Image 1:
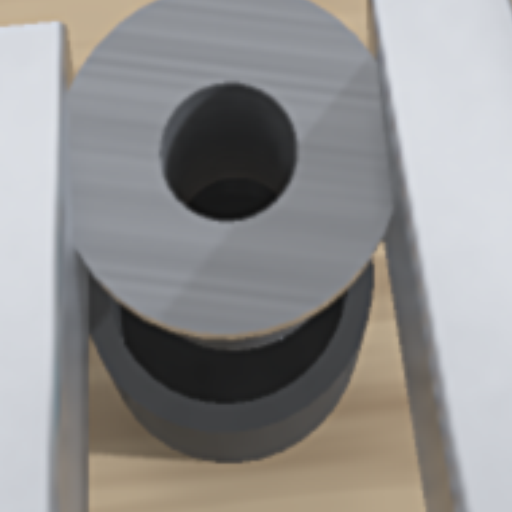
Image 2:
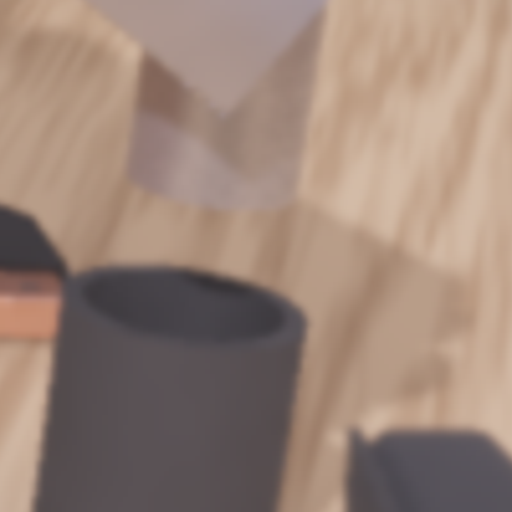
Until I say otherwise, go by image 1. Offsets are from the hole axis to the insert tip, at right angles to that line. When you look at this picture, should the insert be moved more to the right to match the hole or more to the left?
left

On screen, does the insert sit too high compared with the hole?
Yes

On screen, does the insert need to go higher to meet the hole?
No
